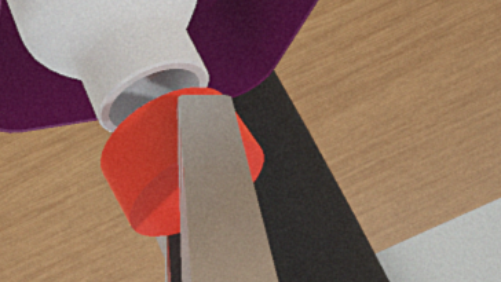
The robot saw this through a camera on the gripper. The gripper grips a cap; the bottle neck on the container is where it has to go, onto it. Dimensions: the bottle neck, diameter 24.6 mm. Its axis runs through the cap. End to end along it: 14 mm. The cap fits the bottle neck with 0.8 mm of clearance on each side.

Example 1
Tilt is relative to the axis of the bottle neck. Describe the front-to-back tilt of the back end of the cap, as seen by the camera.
Leaning toward the camera
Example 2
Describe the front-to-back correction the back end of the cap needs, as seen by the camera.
Leaning away from the camera
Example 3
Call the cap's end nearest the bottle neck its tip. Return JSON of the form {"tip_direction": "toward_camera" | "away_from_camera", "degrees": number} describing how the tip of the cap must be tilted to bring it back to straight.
{"tip_direction": "toward_camera", "degrees": 4}
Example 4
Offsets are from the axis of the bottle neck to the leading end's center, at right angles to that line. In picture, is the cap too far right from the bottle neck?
No
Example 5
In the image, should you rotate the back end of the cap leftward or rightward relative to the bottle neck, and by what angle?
Leftward, 6°
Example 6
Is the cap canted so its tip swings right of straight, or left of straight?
Left
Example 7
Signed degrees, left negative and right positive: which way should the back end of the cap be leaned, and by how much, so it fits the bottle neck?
-6°
